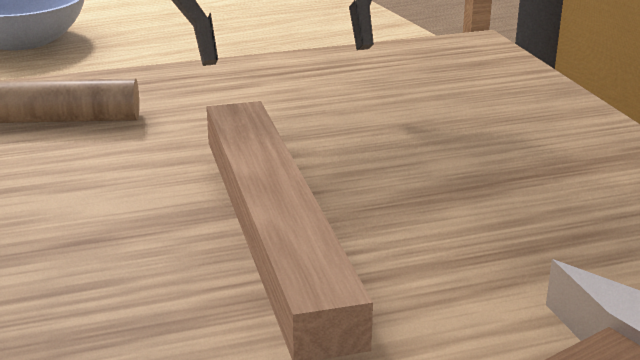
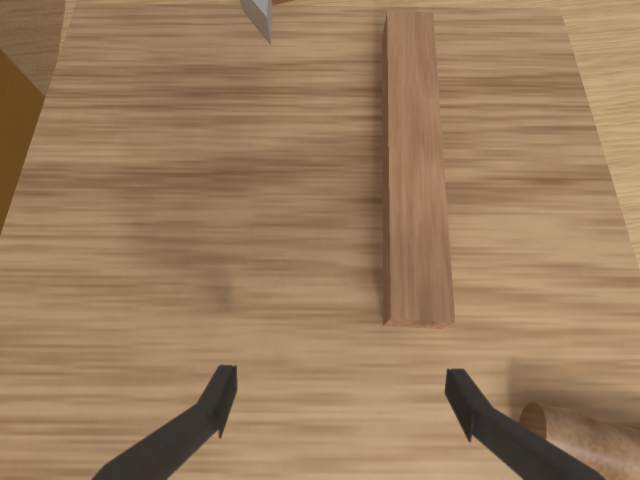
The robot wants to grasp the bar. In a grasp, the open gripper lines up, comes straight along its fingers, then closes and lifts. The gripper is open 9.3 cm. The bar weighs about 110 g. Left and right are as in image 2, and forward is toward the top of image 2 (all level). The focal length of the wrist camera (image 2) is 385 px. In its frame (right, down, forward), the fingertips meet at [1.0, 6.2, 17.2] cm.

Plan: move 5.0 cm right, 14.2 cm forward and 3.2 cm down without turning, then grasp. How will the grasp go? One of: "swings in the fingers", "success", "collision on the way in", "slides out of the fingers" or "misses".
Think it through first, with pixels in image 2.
Open fingertips: [339, 148] and [480, 150]
Their height above the table: 0.9 cm
Way in: clear.
The fingers overlap it by 2.3 cm from their tips.
Width at the pads: 3.3 cm
Once gripped, the pads press on it head-on.
Weight: about 110 g
Center of mass: [411, 151]
The pads can hold that.
Answer: success
